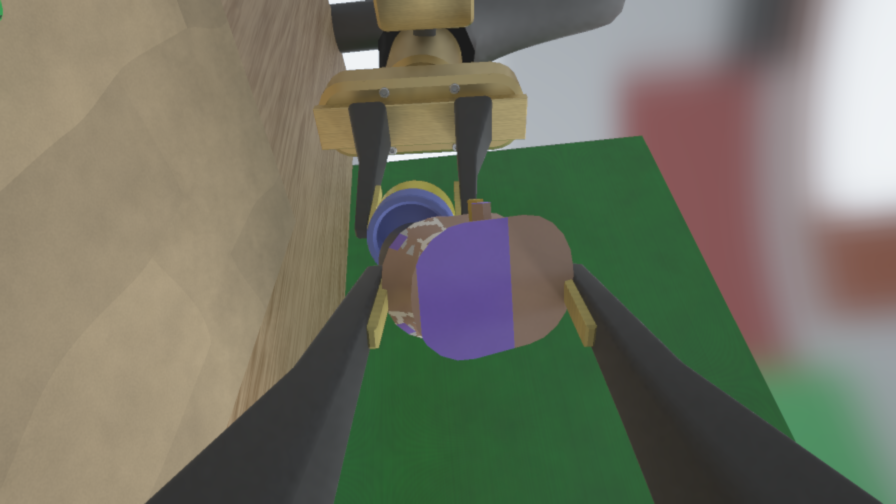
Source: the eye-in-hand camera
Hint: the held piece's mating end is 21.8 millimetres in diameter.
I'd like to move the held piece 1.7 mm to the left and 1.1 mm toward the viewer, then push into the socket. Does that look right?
Not yet. Swing the held piece's back end 24 deg to the left and 19 deg away from the viewer, pivoting on its tip. Then make that move, and guide it straight in.
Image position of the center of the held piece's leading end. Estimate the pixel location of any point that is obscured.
[413, 259]
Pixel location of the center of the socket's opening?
[411, 239]
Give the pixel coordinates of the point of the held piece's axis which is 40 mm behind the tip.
[487, 282]
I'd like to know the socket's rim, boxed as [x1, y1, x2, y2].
[376, 204, 447, 272]
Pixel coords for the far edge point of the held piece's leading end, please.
[410, 295]
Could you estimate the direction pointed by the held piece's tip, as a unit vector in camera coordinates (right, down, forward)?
[-0.46, -0.11, 0.88]
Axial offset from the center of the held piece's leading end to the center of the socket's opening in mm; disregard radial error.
14.9 mm
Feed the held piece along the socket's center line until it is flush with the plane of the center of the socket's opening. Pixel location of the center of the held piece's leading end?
[416, 243]
